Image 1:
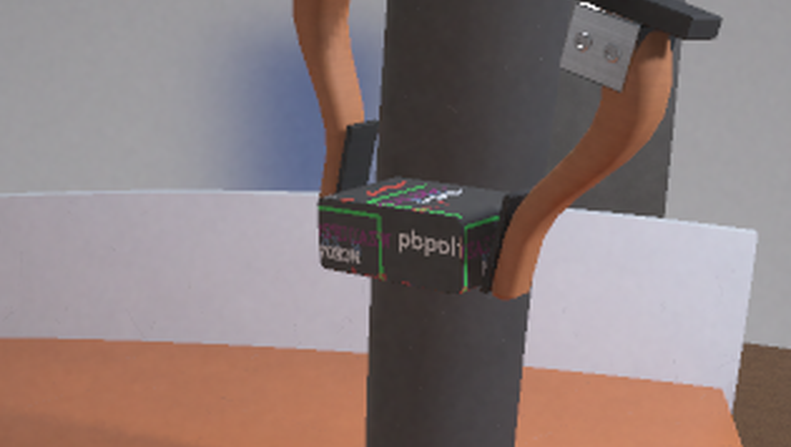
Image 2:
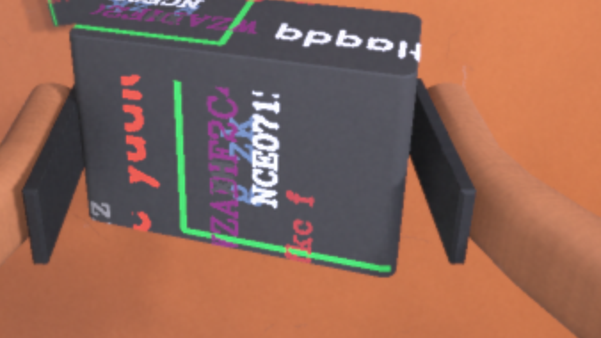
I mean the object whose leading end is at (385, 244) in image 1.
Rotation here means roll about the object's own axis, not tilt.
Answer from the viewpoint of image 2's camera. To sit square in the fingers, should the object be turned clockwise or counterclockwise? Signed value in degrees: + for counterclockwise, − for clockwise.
15

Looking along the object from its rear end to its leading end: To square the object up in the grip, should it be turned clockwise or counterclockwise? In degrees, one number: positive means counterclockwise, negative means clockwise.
15

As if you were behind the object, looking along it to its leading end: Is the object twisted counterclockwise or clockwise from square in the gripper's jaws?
Clockwise

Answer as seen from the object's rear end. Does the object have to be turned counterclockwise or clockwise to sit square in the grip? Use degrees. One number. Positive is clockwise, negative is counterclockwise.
-15

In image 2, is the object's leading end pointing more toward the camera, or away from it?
Away
